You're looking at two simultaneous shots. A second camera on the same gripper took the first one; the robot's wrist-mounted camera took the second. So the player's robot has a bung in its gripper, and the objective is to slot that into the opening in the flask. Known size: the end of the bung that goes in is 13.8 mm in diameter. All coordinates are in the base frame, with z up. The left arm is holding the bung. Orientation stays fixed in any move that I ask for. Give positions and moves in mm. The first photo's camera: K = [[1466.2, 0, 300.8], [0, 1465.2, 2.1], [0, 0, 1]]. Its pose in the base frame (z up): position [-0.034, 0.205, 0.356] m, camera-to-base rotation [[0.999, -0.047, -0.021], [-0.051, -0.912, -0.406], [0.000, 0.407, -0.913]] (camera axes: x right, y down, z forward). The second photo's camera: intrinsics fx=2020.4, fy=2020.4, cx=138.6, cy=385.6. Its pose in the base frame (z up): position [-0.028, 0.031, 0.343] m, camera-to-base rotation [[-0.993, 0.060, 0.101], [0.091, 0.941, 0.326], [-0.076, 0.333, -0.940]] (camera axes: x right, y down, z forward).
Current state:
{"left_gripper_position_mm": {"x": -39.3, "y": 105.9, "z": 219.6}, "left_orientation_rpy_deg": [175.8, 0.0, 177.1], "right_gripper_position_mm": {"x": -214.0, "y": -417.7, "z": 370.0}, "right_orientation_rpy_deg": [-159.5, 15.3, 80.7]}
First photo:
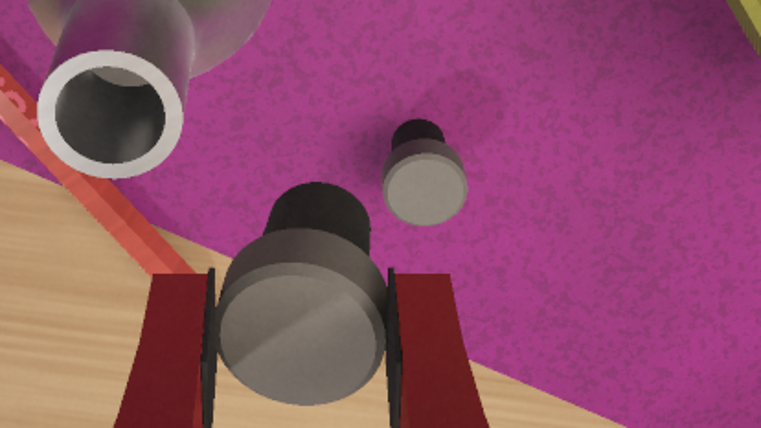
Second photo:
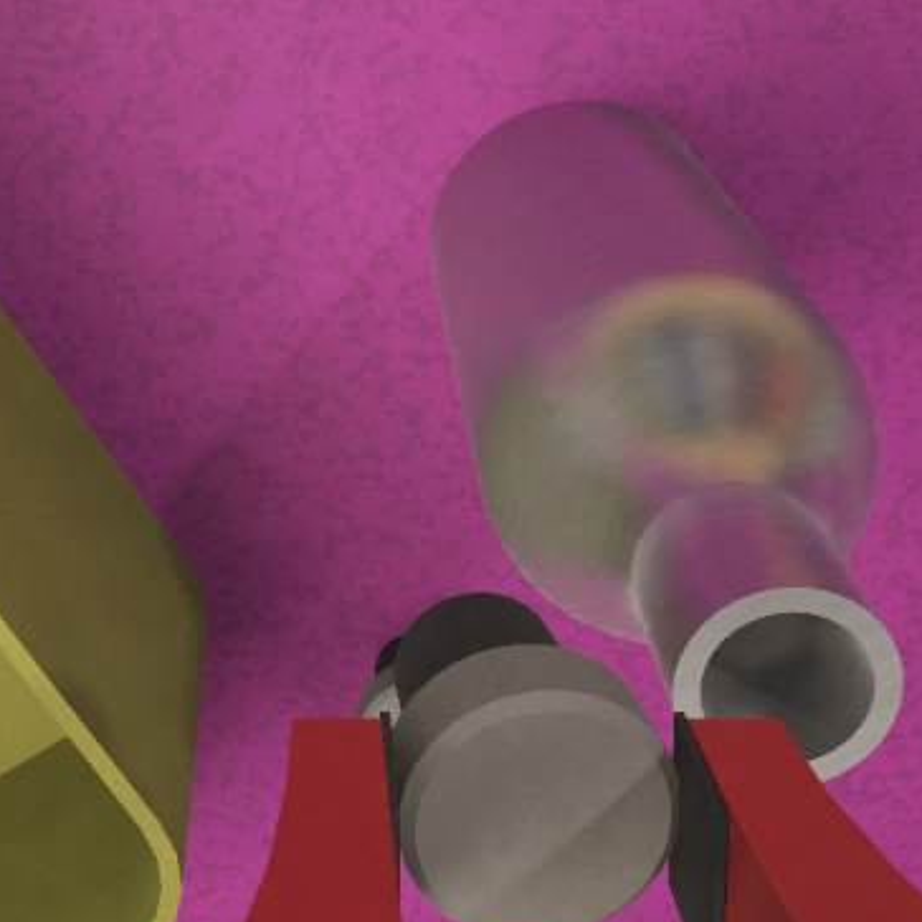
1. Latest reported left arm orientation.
[175.8, 0.0, 177.1]

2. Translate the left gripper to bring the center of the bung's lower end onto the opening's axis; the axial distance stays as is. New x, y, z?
{"x": -65.9, "y": 116.0, "z": 219.6}
